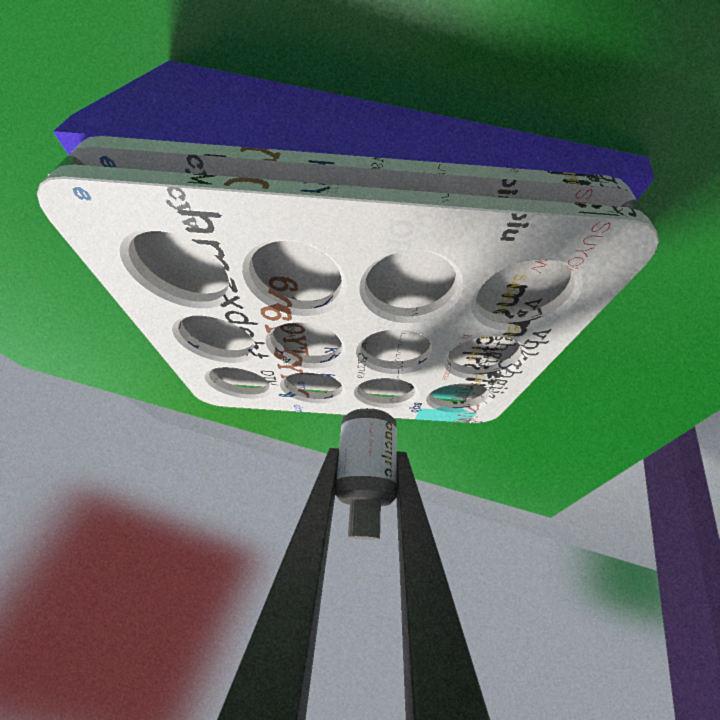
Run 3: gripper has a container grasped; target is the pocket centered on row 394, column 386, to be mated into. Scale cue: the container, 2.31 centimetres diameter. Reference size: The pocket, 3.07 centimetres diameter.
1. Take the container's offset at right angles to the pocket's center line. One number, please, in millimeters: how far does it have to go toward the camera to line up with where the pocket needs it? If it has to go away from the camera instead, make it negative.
-23.8 mm

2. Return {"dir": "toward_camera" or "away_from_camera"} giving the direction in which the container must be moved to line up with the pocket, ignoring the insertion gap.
{"dir": "away_from_camera"}

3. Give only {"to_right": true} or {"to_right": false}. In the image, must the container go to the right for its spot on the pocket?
{"to_right": true}

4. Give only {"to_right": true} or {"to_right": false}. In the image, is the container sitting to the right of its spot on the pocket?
{"to_right": false}

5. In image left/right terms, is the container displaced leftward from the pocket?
Yes
